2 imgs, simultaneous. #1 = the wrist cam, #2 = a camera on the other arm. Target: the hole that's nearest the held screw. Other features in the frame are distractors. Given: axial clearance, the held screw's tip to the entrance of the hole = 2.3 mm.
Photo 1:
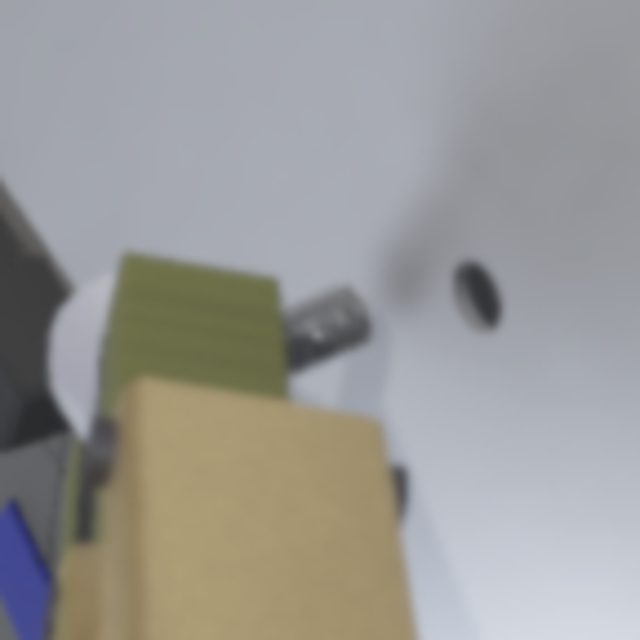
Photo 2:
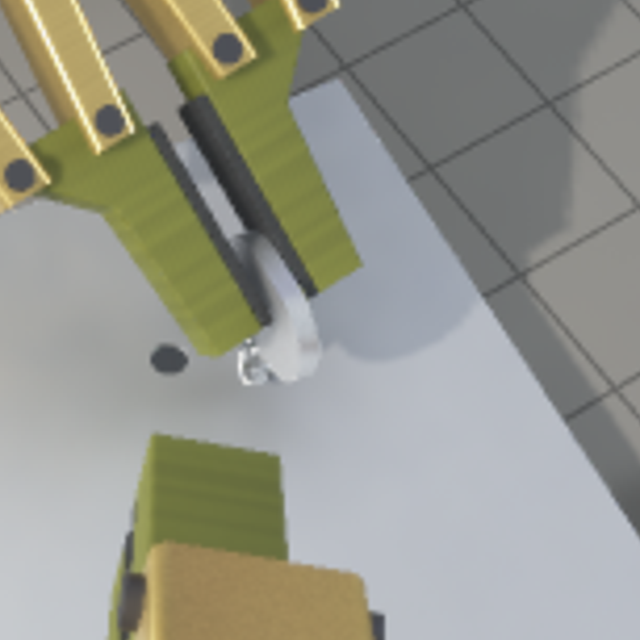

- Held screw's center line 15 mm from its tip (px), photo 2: (267, 318)

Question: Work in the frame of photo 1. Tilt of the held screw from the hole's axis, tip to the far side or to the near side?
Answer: Near side

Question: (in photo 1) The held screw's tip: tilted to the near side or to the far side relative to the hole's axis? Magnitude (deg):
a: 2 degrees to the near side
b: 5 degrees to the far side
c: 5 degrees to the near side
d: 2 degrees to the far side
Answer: c
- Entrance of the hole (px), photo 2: (169, 358)
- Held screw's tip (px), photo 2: (255, 371)
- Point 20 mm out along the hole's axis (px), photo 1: (273, 367)
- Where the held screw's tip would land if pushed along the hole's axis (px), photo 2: (254, 377)
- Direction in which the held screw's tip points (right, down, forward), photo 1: [0.85, -0.38, 0.37]

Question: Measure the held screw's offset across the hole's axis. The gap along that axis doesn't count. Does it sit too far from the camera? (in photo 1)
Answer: Yes.
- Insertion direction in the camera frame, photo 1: [0.84, -0.29, 0.45]
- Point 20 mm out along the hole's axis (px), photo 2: (167, 293)
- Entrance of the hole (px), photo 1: (476, 297)
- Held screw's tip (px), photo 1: (356, 313)
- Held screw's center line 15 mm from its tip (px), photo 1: (210, 377)

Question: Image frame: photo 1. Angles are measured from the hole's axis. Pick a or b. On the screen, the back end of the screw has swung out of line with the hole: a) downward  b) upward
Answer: a

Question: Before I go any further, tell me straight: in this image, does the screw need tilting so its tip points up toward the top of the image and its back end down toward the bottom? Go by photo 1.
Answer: No
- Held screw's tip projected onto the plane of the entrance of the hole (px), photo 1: (377, 306)

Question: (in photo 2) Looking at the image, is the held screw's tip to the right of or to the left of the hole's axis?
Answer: Right

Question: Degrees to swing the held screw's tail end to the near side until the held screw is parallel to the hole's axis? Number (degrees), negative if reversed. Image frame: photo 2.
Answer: 4

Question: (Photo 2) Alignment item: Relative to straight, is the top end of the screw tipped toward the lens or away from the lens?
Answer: The top end is tipped 4° away from the lens.
